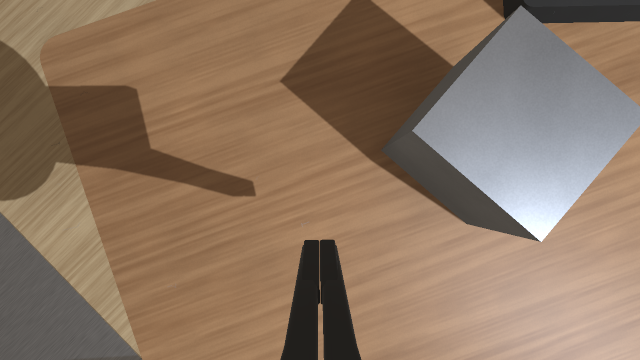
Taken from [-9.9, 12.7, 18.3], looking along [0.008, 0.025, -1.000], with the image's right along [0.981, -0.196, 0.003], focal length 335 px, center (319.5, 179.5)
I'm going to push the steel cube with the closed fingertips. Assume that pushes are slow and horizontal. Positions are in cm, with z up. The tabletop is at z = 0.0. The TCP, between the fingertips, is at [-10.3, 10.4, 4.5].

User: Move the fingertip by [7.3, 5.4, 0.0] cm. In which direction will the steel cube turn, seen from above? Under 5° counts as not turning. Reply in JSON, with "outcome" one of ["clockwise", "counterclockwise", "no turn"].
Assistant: {"outcome": "clockwise"}
